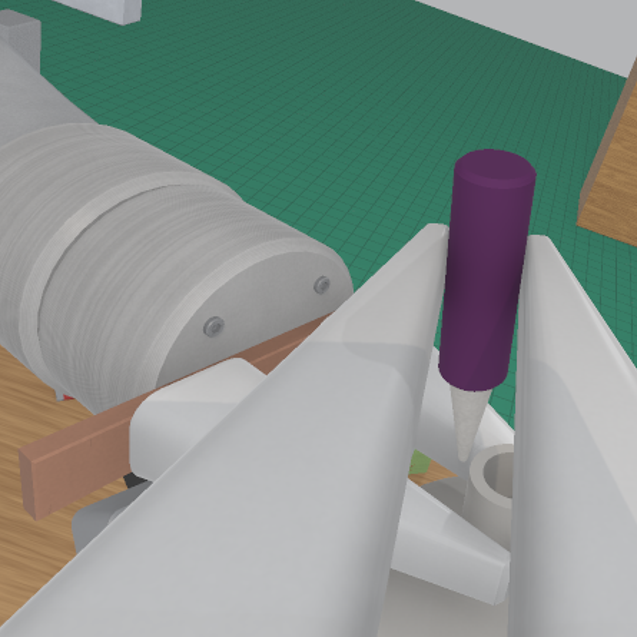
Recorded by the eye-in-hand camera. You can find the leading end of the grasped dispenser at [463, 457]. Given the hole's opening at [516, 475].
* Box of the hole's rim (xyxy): [483, 452, 549, 499]
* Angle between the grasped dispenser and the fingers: 90°
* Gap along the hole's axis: 8 mm
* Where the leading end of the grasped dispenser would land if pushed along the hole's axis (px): [457, 490]
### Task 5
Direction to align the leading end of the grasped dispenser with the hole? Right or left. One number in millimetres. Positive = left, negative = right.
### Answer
-11
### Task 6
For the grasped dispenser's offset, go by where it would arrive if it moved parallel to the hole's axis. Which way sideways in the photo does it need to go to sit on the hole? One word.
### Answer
right
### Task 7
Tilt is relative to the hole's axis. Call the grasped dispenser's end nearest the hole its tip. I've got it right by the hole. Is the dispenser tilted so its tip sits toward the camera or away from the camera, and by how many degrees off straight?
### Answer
Tip away from the camera, 9°
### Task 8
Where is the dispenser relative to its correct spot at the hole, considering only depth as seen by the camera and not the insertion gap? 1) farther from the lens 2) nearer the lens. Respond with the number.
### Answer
2
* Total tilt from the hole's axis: 9°
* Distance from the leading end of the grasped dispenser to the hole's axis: 14 mm
